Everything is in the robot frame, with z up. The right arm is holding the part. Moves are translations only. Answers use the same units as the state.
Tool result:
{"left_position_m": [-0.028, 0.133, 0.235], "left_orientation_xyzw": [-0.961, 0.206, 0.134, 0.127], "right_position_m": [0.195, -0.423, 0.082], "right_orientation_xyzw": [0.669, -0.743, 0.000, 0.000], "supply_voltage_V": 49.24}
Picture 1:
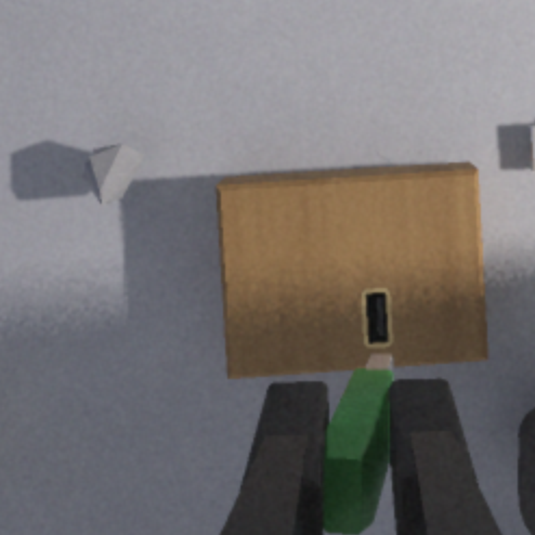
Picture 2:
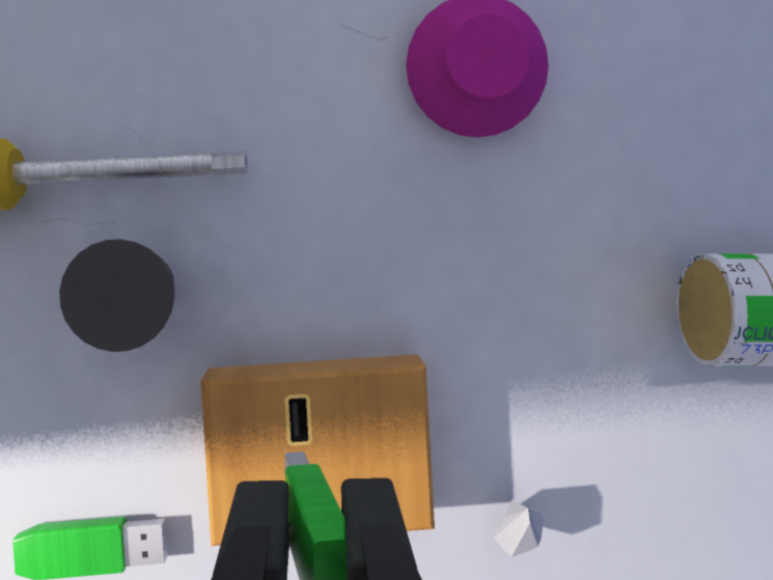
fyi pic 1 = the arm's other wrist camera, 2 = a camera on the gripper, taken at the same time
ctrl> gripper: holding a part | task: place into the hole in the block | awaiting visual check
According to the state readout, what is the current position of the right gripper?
[0.195, -0.423, 0.082]
